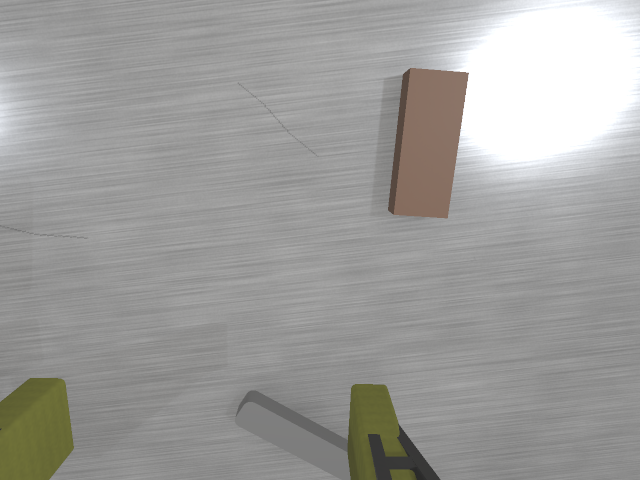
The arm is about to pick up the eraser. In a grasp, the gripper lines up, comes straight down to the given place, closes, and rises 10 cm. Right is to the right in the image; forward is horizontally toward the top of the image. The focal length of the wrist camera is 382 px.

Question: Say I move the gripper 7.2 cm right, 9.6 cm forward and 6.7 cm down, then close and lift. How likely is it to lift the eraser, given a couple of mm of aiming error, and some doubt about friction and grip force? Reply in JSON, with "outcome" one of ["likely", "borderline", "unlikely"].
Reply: {"outcome": "borderline"}

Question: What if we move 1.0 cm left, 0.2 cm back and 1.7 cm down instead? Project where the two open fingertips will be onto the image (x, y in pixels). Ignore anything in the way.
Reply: (73, 382) and (308, 386)

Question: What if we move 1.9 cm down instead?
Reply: (111, 370) and (342, 374)
